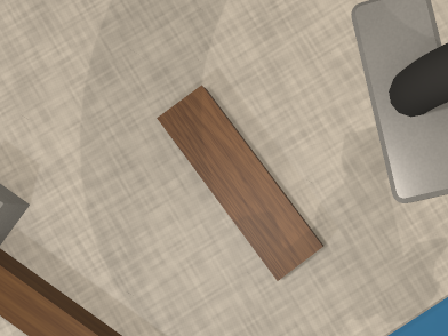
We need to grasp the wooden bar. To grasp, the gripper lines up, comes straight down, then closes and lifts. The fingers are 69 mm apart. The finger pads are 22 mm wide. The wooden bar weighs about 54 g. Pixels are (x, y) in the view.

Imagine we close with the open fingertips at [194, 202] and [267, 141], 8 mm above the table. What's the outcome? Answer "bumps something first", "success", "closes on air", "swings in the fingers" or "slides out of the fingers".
success
